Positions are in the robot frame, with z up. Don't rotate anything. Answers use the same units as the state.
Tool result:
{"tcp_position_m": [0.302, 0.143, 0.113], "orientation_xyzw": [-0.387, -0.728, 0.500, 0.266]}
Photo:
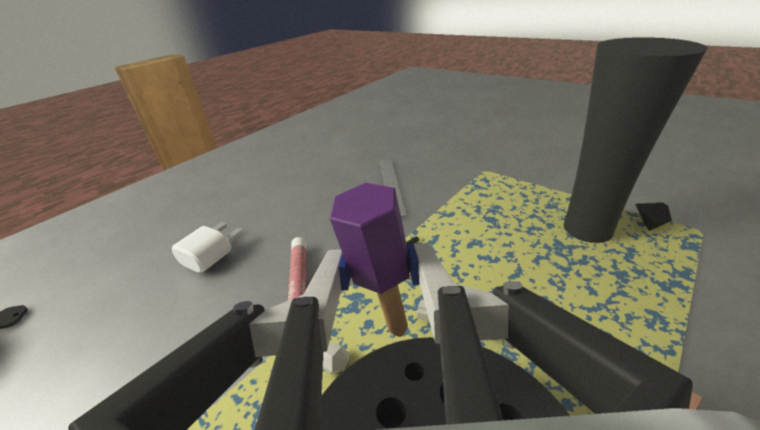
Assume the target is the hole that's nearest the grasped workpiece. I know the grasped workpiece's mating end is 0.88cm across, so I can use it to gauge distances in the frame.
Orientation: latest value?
[-0.387, -0.728, 0.500, 0.266]
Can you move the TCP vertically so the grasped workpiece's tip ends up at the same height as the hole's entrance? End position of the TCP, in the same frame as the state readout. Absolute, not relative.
[0.302, 0.143, 0.077]
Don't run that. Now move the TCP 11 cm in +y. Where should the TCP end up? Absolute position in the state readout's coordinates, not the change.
[0.302, 0.253, 0.113]
